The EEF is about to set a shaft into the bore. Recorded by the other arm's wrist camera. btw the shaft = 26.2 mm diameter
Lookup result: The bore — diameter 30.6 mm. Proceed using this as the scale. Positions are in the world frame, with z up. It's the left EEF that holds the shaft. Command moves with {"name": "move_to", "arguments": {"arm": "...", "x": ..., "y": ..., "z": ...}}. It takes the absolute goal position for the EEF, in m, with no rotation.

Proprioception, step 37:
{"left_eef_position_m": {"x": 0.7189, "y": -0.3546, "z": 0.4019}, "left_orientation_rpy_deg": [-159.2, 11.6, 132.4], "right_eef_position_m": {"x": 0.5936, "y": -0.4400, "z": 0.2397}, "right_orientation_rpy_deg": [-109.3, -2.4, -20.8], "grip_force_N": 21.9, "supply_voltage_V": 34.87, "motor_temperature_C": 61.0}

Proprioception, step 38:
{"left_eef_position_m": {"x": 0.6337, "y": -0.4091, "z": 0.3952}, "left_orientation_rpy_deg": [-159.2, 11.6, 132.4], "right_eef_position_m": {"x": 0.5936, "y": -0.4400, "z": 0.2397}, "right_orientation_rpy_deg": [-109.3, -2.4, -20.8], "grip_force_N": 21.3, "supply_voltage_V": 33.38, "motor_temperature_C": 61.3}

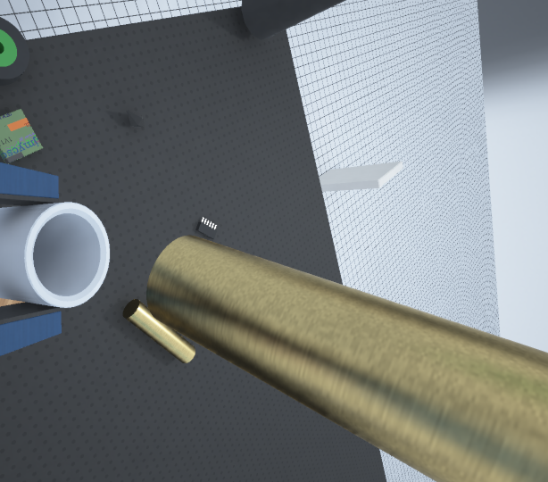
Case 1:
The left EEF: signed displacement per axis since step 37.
{"x": -0.0852, "y": -0.0545, "z": -0.0067}
